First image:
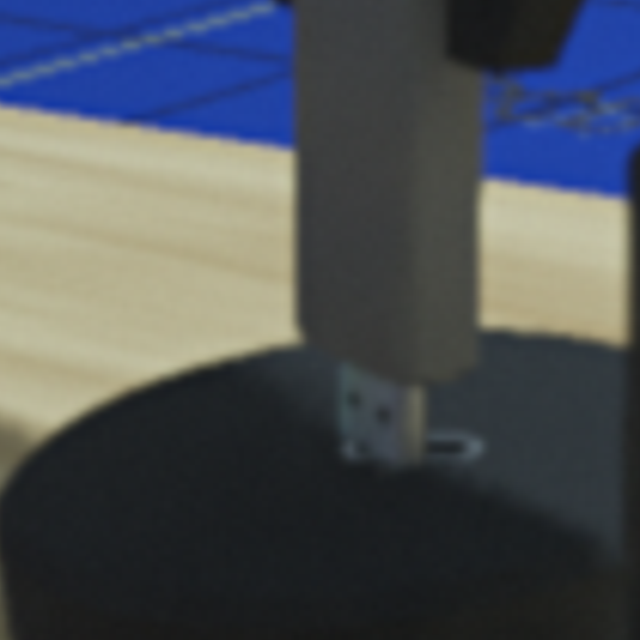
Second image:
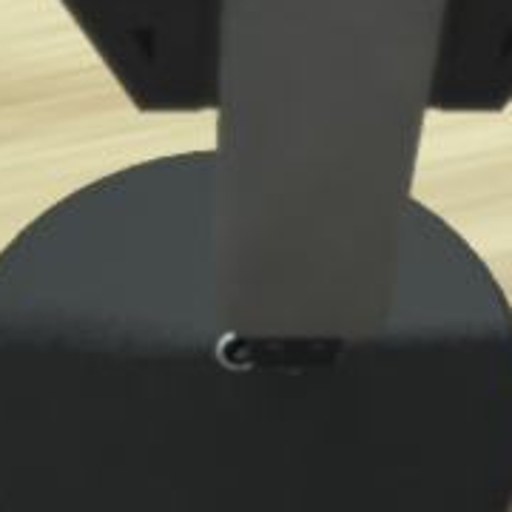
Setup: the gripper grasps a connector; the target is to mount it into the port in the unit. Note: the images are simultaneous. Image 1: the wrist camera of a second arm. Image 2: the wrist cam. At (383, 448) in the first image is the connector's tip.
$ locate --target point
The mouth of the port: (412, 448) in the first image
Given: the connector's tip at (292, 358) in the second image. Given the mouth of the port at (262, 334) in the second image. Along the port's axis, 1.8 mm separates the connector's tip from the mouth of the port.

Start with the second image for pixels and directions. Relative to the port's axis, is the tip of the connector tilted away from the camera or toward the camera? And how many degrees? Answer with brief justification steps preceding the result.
If it were straight, the connector would be seen about 33° from end-on
It's seen about 39° from end-on
Its back end leans 39 - 33 = 6° away from the camera, so its tip points toward the camera
Answer: Toward, 6°
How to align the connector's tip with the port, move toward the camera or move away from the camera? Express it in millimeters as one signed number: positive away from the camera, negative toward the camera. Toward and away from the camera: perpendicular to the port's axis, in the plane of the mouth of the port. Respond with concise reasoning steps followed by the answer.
The second image: tip at (292, 358), port at (262, 334)
The first image: tip at (383, 448), port at (412, 448)
Let g be the gap along the axis, d the offset away from the second image's camera, and s the offset to the right in the second image
s ≈ 2.7 mm
In the second image it looks -2.1 mm out along the axis: 0.56 g + 0.83 d - 0.02 s = -2.1
In the first image it looks 0.2 mm out along the axis: 0.93 g + 0.17 d - 0.32 s = 0.2
Solving: g = 1.8 mm, d = -3.7 mm
Answer: 3.7
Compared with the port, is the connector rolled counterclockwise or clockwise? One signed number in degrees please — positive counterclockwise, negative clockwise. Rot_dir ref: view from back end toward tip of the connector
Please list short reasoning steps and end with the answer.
Across its tip, its midline runs from (246, 358) to (338, 358)
Matched to the port, that would run from (257, 380) to (326, 336)
So it's rolled about 37° clockwise
Answer: -37
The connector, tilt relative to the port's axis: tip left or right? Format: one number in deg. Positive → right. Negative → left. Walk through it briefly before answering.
Tip at (292, 358)
30 mm back along its center line: (320, 92)
If it were straight, that would be at (299, 120)
The difference has a component of 21.9 px right
At about 14.23 px/mm, that's 21.9 / 14.23 = 1.5 mm
Its back end leans asin(1.5 / 30) = 3° that way, so its tip points left
Answer: -3
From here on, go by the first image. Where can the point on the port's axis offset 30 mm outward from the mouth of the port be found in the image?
(367, 34)
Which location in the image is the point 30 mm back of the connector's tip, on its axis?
(388, 20)
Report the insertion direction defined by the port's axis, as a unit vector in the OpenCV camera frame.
[0.08, 0.93, 0.35]
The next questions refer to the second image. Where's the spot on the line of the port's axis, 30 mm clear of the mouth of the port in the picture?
(261, 102)
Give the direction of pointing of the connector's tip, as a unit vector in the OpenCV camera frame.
[0.00, 0.74, 0.67]
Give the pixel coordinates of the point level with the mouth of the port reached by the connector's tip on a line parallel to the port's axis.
(292, 369)
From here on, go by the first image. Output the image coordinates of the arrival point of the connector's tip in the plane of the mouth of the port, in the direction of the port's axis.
(386, 473)
